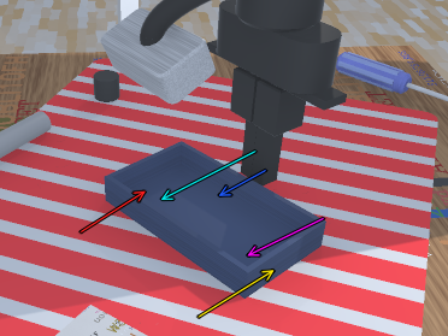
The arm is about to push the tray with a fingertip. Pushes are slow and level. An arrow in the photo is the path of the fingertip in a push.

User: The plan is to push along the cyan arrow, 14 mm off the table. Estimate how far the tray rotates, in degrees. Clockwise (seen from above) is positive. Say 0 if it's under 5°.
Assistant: -36

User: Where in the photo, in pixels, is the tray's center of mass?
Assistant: [209, 214]

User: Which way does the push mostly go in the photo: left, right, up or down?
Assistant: left

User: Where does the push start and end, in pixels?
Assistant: From [255, 151] to [162, 199]
